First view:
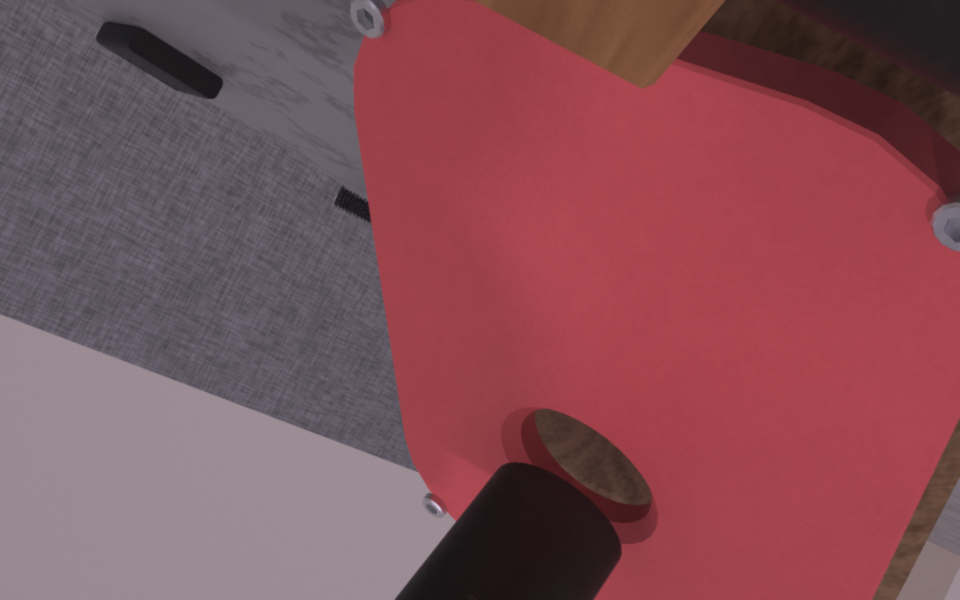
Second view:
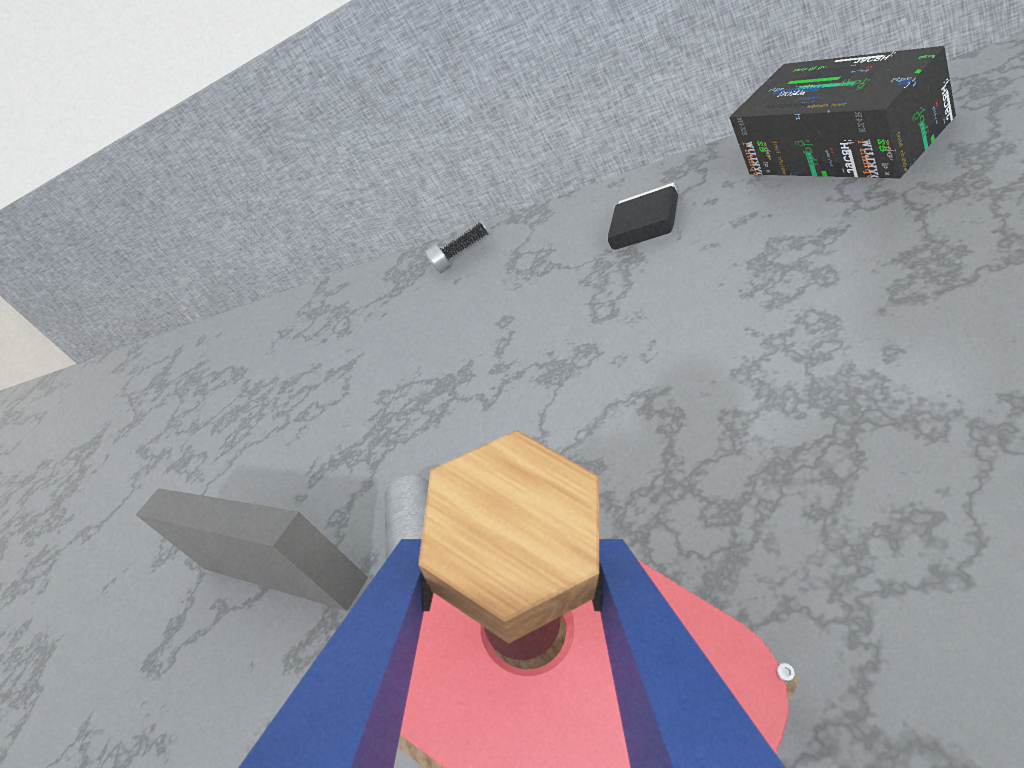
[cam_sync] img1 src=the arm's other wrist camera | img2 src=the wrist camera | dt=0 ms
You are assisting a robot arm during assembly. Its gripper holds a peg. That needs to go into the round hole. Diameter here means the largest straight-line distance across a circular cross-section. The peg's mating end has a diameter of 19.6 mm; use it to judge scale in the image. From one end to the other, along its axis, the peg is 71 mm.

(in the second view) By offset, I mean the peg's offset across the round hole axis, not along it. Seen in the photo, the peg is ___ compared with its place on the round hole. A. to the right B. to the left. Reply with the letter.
B
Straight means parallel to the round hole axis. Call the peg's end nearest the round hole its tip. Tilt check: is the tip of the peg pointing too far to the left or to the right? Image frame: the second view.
right
